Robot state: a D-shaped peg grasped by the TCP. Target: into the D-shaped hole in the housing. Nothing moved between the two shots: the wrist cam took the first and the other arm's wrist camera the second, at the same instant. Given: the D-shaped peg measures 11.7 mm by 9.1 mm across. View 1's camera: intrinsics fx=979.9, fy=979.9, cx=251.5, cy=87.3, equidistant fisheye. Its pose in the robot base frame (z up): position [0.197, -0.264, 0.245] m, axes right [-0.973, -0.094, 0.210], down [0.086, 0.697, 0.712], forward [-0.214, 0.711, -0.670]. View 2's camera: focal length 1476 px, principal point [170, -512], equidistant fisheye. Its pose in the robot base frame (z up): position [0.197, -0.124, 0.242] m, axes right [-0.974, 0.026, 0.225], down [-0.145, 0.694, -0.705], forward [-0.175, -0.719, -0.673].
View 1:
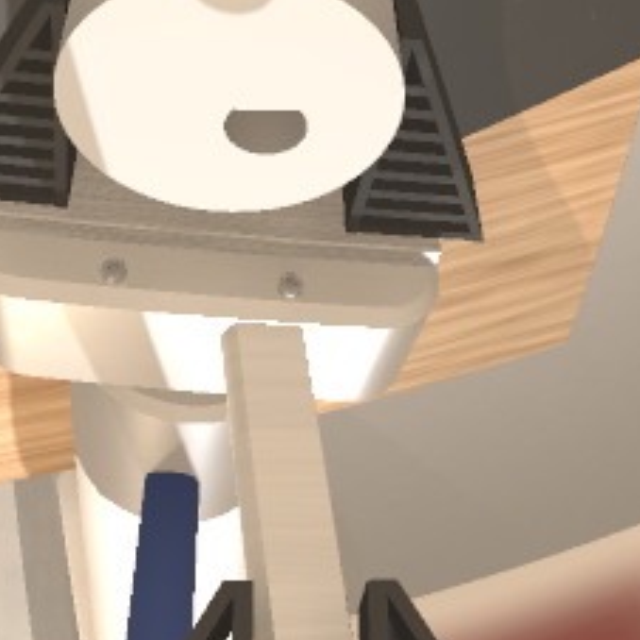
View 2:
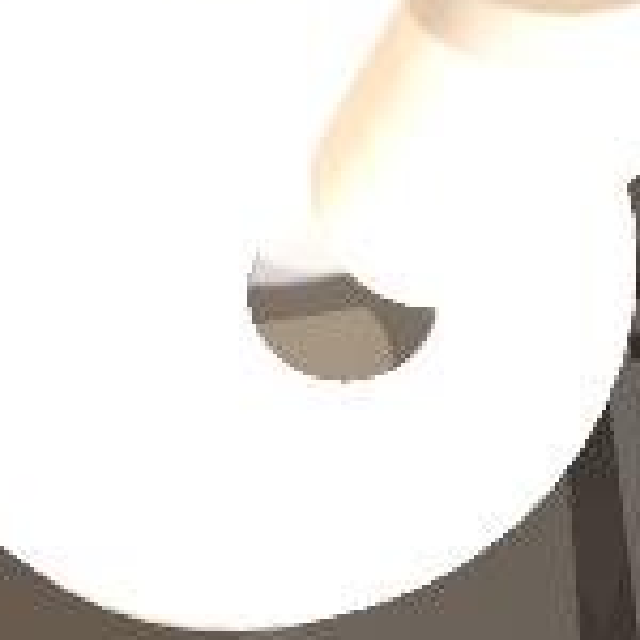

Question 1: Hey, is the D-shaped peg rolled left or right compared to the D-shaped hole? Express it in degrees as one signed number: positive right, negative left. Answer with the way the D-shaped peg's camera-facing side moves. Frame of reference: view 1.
18
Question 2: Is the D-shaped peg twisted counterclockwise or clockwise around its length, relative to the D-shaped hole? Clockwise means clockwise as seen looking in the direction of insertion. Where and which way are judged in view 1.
clockwise
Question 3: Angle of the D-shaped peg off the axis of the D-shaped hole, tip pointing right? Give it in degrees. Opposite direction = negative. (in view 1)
-7
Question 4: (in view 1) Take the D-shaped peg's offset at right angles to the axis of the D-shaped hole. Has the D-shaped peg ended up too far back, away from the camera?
Yes
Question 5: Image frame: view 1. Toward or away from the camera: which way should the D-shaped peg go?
Toward the camera
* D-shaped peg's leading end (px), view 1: [261, 334]
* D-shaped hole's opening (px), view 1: [265, 127]
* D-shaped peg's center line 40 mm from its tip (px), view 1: [299, 613]
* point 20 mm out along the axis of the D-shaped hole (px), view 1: [265, 230]
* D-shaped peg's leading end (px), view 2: [431, 191]
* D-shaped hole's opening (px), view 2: [344, 291]
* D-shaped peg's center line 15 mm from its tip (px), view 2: [539, 59]
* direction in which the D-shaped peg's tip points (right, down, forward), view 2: [-0.12, 0.72, 0.69]
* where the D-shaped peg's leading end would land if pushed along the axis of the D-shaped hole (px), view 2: [349, 348]
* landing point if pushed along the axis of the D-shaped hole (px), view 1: [263, 144]
